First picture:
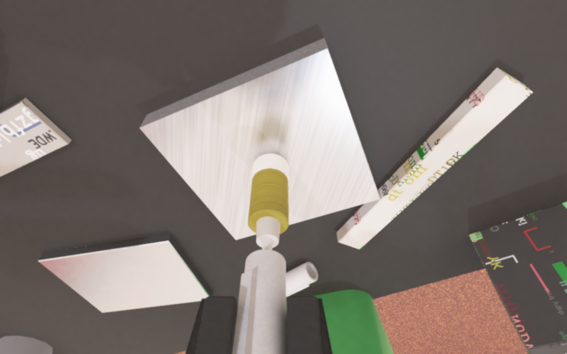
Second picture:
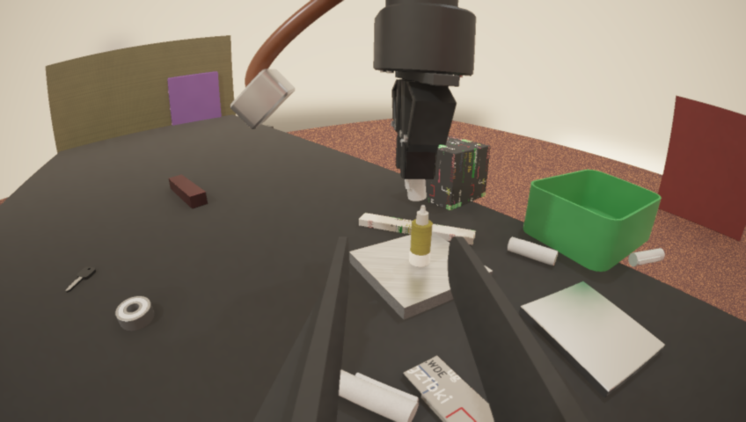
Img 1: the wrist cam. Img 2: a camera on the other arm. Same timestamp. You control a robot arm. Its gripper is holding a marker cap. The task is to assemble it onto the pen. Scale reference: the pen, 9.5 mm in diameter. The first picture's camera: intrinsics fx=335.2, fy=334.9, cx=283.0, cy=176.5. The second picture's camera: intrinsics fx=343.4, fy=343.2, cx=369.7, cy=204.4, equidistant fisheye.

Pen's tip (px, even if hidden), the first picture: (266, 253)
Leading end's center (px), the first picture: (265, 262)
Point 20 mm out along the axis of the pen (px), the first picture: (264, 306)
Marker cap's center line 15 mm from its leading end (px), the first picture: (263, 301)
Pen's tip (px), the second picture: (423, 206)
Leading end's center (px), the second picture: (417, 197)
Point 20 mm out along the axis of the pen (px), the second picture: (424, 180)
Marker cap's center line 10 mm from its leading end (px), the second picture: (416, 184)
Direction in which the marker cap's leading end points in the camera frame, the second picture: [0.13, 0.91, 0.39]
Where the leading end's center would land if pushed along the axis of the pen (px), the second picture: (416, 206)
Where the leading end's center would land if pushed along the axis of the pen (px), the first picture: (266, 245)
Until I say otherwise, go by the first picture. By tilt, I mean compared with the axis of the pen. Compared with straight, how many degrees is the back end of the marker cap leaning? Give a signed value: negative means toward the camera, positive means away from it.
-6.9°
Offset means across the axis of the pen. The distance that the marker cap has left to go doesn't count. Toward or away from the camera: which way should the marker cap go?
Away from the camera
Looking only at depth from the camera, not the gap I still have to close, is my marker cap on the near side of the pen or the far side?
It's on the near side.
